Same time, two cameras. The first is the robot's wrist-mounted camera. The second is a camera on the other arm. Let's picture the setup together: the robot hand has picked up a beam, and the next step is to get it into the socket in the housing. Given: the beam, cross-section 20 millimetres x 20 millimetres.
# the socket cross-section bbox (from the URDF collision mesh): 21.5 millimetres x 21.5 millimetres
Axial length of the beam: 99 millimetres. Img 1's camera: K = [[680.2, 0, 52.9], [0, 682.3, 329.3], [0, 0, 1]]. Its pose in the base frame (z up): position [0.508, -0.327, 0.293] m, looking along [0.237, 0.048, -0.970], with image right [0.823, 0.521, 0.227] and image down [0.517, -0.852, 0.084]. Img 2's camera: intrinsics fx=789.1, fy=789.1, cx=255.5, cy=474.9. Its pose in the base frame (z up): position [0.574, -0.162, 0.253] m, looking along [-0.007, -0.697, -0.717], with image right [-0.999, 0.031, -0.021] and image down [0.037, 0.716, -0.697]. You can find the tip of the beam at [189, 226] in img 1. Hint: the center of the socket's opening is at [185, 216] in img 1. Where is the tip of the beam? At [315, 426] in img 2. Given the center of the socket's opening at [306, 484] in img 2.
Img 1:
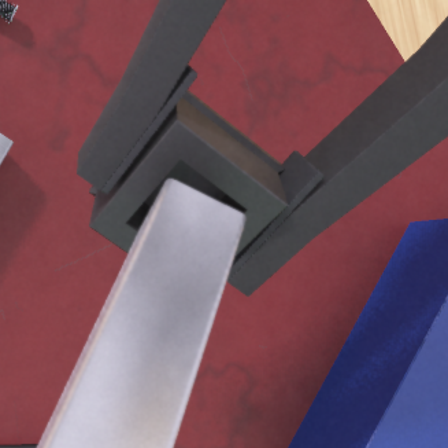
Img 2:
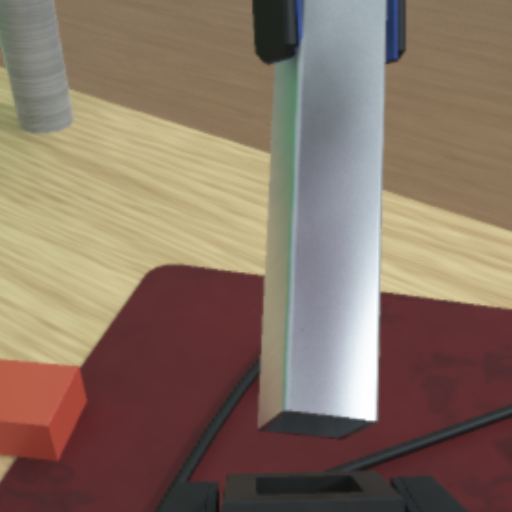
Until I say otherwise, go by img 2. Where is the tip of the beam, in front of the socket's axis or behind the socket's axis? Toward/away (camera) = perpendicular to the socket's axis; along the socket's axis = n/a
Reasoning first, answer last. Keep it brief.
Img 2: leading end at [315, 426], socket at [306, 484]
Img 1: leading end at [189, 226], socket at [185, 216]
Let g be the gap along the axis, d the offset away from img 2's camera, and s the offset to the right in img 2
s ≈ 2.0 mm
In img 2 it looks 12.0 mm out along the axis: 0.99 g + 0.17 d = 12.0
In img 1 it looks 0.9 mm across the axis (right is positive): -0.73 d - 0.68 s = 0.9
Solving: g = 12.7 mm, d = -3.1 mm
=> in front
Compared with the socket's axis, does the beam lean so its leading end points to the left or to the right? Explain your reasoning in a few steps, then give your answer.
Leading end at [315, 426]
50 mm back along its center line: [323, 201]
If it were straight, that would be at [311, 172]
The difference has a component of 11.8 px to the right
At about 4.86 px/mm, that's 11.8 / 4.86 = 2.4 mm
Its back end leans asin(2.4 / 50) = 3° that way, so its leading end points to the left
=> left
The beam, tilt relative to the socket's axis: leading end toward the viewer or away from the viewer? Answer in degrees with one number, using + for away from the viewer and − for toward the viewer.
-19
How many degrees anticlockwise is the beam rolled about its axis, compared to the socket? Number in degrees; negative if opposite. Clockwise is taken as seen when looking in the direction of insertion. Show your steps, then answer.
Across its leading end, its midline runs from [268, 420] to [360, 430]
Matched to the socket, that would run from [266, 423] to [363, 428]
So it's rolled about 15° anticlockwise
=> 15
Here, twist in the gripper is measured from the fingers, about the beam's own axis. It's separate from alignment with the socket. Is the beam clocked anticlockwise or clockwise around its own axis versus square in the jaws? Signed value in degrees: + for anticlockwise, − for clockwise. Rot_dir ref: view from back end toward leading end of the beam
-16
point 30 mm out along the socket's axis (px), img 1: [187, 277]
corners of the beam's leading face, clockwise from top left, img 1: [168, 176], [248, 216], [209, 272], [136, 236]
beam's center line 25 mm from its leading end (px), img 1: [160, 298]
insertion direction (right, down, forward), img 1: [0.14, -0.57, 0.81]
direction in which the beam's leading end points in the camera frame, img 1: [0.37, -0.70, 0.61]
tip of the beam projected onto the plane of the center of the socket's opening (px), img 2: [316, 486]
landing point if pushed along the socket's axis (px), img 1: [188, 203]
